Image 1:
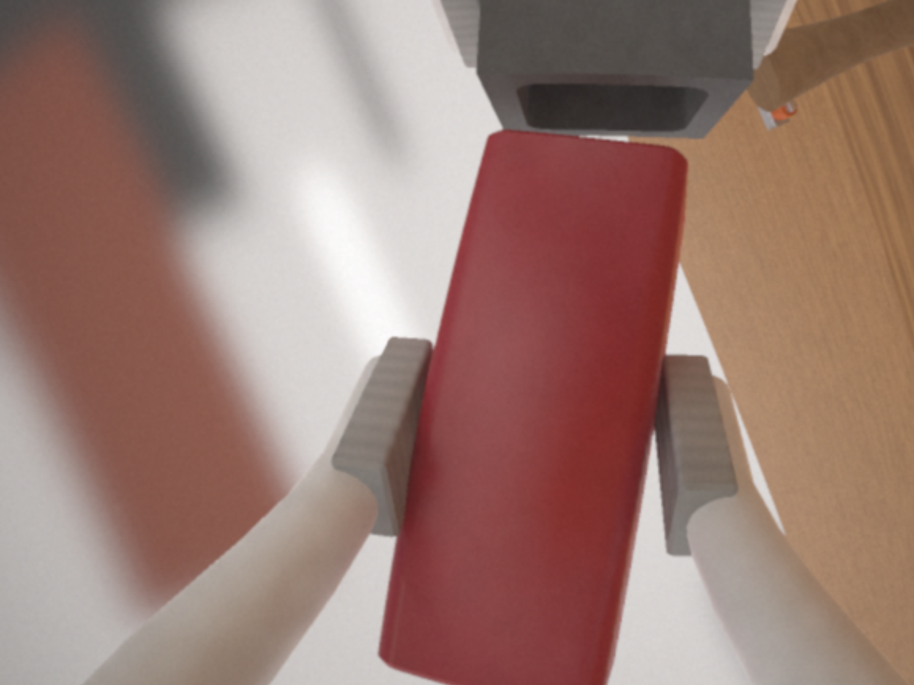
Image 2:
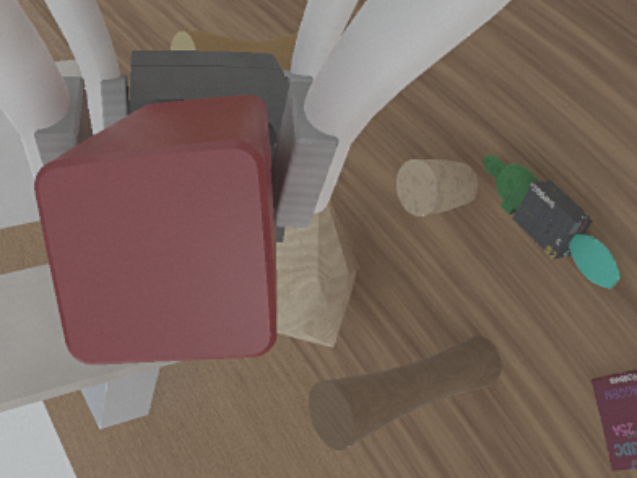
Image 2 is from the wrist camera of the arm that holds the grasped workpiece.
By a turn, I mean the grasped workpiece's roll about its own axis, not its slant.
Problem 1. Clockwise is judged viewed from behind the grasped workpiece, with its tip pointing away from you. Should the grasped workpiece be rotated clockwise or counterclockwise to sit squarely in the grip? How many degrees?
clockwise, 8°
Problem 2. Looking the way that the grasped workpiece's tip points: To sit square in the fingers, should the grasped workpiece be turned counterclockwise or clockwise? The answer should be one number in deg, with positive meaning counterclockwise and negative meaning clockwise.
-8
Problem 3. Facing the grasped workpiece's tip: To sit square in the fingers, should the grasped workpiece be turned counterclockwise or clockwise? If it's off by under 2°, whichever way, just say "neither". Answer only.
counterclockwise
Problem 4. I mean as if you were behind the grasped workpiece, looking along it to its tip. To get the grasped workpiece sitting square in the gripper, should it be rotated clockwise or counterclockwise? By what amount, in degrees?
clockwise, 8°
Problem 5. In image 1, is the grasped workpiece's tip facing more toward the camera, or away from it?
away
